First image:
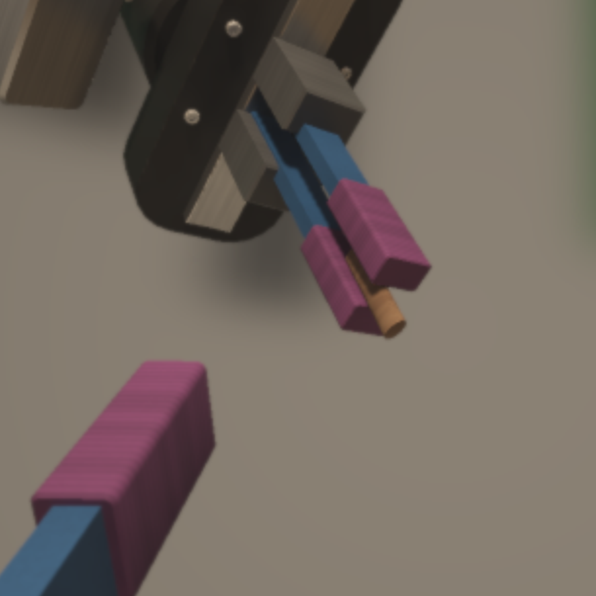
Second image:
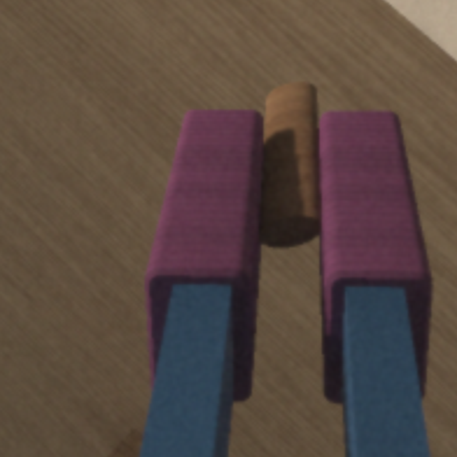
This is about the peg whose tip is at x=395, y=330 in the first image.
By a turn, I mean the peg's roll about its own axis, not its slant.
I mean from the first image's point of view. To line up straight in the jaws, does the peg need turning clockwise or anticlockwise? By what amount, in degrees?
anticlockwise, 17.1°
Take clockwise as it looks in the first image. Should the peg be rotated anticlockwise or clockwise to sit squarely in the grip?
anticlockwise
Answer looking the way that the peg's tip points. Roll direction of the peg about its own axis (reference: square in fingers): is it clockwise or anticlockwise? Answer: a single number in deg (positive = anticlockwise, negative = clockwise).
17.1
